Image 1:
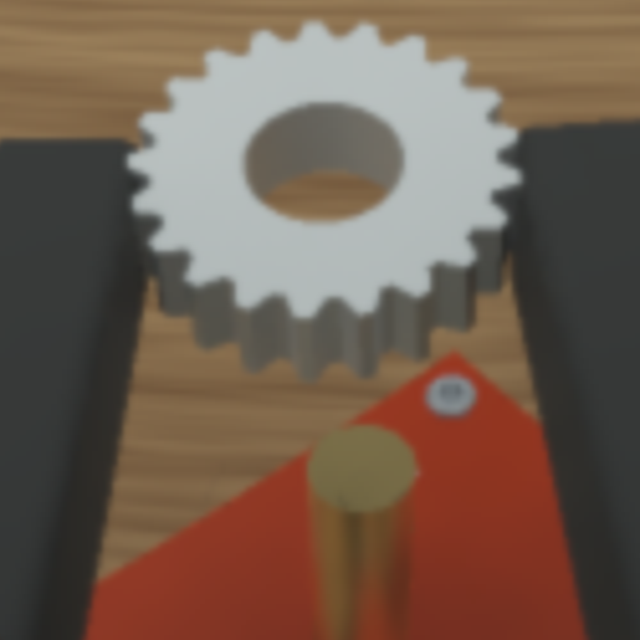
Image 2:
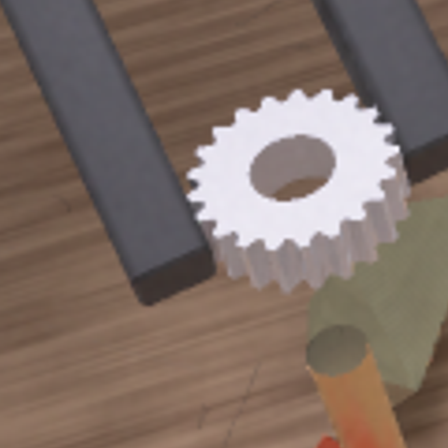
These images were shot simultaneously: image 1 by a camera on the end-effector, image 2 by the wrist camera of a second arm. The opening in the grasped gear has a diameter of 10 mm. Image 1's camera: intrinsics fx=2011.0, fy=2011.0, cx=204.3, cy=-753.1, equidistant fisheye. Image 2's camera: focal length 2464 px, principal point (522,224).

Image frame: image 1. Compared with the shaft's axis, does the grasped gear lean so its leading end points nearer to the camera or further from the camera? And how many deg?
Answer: Further, 1°
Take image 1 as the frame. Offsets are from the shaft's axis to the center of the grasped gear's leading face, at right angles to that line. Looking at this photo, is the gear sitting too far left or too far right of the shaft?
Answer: It's sitting too far left.
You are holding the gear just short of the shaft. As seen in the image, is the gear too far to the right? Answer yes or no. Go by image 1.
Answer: No
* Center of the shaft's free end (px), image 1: (361,467)
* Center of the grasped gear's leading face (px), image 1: (327,229)
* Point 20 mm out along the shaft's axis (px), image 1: (362,315)
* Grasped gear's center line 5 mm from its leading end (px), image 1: (324,182)
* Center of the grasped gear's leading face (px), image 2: (306,209)
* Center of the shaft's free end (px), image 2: (337,350)
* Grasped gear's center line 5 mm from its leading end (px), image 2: (296,180)
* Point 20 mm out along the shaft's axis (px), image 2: (299,248)
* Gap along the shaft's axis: 27.4 mm
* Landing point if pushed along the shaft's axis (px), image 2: (358,352)
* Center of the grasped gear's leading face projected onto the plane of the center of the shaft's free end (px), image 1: (331,449)
